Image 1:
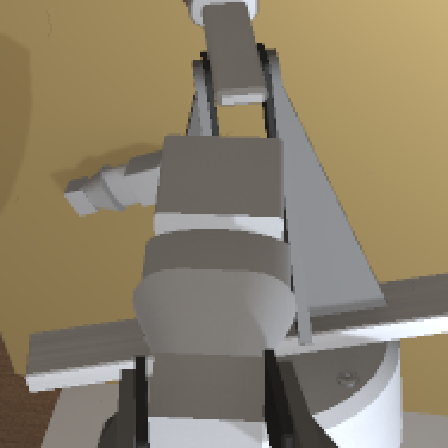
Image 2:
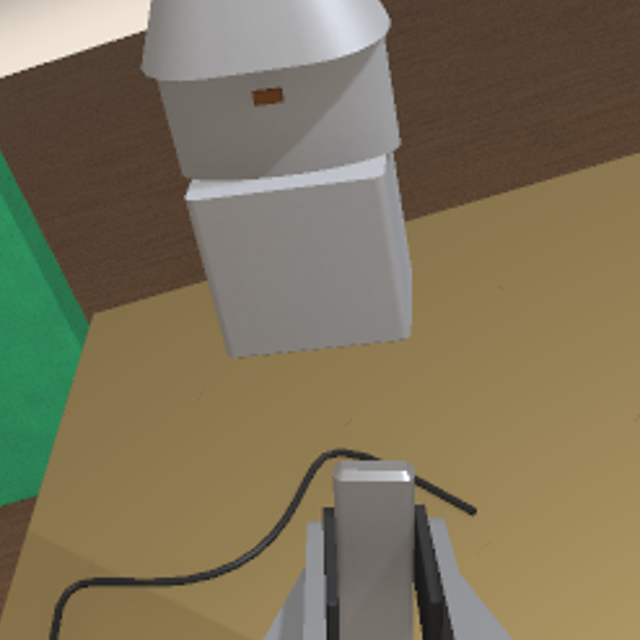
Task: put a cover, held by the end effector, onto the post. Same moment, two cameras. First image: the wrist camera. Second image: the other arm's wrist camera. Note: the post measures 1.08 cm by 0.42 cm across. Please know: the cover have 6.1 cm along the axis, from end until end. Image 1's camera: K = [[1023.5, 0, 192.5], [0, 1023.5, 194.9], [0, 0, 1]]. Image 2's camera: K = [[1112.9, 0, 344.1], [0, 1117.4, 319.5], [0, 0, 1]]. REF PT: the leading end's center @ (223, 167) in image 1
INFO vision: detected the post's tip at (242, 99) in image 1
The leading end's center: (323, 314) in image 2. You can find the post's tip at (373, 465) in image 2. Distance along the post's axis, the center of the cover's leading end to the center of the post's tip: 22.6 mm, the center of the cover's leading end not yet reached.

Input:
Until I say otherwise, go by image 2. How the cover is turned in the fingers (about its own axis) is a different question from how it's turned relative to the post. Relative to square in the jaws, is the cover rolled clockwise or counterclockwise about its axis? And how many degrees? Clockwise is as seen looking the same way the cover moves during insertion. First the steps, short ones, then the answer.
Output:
Across its leading end, its midline runs from (235, 324) to (412, 305)
Square in the fingers, that would run from (236, 323) to (412, 305)
So it's rolled about 1° counterclockwise
Answer: 1° counterclockwise
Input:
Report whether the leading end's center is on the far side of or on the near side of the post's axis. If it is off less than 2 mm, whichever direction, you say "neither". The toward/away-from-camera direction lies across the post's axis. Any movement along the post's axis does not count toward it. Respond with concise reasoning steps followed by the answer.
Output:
Image 2: leading end at (323, 314), post at (373, 465)
Image 1: leading end at (223, 167), post at (242, 99)
Let g be the gap along the axis, d the offset away from image 2's camera, and s the offset to the right in image 2
s ≈ -6.0 mm
In image 2 it looks 18.4 mm out along the axis: 0.8 g + 0.6 d + 0.02 s = 18.4
In image 1 it looks 11.8 mm out along the axis: 0.57 g - 0.82 d + 0.08 s = 11.8
Solving: g = 22.6 mm, d = 0.7 mm
Answer: neither
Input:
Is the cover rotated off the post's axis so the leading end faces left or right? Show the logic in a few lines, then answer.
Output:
Leading end at (323, 314)
30 mm back along its center line: (274, 84)
If it were straight, that would be at (314, 75)
The difference has a component of 39.9 px left
At about 9.15 px/mm, that's 39.9 / 9.15 = 4.4 mm
Its rear end leans asin(4.4 / 30) = 8° that way, so its leading end points right
Answer: right
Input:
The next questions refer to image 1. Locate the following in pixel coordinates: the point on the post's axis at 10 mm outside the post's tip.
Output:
(247, 127)
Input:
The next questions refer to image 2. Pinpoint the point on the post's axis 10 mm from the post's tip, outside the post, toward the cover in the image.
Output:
(373, 402)
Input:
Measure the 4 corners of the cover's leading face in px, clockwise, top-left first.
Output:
(244, 291), (412, 272), (411, 341), (226, 360)
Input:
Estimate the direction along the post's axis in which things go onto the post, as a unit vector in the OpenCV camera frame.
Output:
[0.02, 0.87, 0.49]
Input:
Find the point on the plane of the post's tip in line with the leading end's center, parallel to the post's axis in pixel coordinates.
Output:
(328, 463)
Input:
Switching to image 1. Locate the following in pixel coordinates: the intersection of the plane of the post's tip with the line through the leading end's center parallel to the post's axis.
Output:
(212, 100)
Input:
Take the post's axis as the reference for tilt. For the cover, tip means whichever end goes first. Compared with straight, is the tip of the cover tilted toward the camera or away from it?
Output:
The tip is tilted 2° toward the camera.
